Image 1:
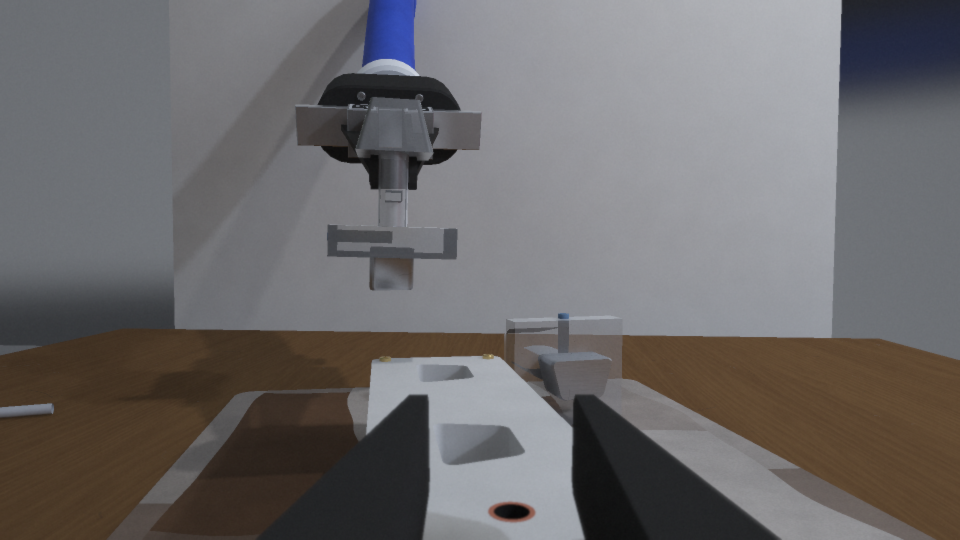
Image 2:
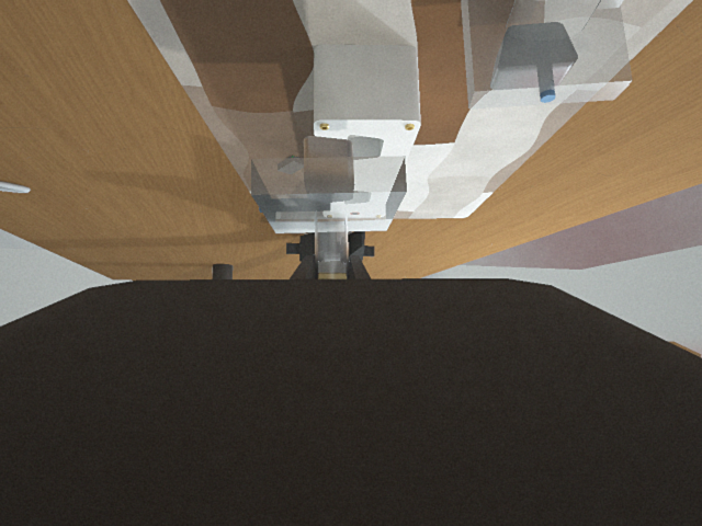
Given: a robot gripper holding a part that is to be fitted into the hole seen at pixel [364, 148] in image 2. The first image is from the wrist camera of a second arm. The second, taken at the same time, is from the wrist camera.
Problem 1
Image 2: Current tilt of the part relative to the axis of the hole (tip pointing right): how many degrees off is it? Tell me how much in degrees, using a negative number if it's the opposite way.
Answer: -1.3
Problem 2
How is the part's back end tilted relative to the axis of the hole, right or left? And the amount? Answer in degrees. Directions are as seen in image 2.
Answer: right, 1.3 degrees
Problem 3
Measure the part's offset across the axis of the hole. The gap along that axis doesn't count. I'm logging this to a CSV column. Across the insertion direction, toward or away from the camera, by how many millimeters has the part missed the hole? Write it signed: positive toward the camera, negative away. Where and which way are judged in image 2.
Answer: 56.0
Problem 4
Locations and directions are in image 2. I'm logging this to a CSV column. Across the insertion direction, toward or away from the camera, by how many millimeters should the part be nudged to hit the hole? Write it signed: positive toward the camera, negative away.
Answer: -56.0
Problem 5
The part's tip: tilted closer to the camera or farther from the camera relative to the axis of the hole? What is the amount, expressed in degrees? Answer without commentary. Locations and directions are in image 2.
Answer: closer, 1.6 degrees
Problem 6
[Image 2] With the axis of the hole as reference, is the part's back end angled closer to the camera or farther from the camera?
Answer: farther
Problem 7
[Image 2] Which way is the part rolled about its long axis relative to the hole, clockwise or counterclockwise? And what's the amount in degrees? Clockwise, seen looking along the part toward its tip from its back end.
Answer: 0.0 degrees
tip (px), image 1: [391, 287]
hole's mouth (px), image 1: [444, 372]
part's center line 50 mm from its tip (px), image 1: [393, 177]
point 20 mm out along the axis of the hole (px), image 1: [444, 319]
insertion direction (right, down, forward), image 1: [0.00, 1.00, 0.05]
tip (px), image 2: [329, 151]
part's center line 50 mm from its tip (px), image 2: [332, 269]
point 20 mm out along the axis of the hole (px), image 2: [365, 181]
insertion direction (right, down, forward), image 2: [-0.01, -0.98, 0.19]
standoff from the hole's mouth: 28.3 mm
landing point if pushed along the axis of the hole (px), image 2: [329, 90]
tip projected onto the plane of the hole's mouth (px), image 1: [391, 348]
